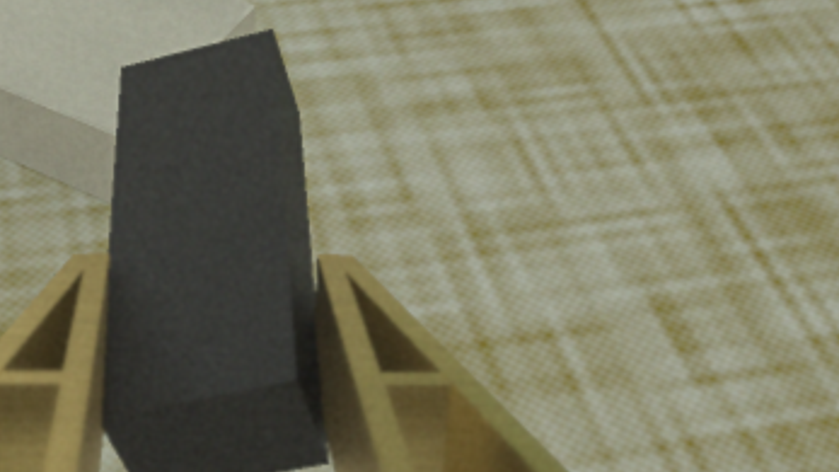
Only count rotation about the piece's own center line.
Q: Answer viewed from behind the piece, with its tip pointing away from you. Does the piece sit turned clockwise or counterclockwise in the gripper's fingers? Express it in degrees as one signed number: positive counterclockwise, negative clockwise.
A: 18
